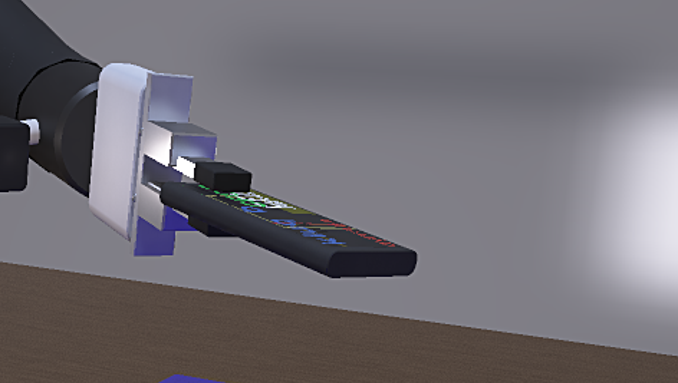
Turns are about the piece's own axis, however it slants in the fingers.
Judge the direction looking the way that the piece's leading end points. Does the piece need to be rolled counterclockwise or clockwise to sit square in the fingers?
clockwise
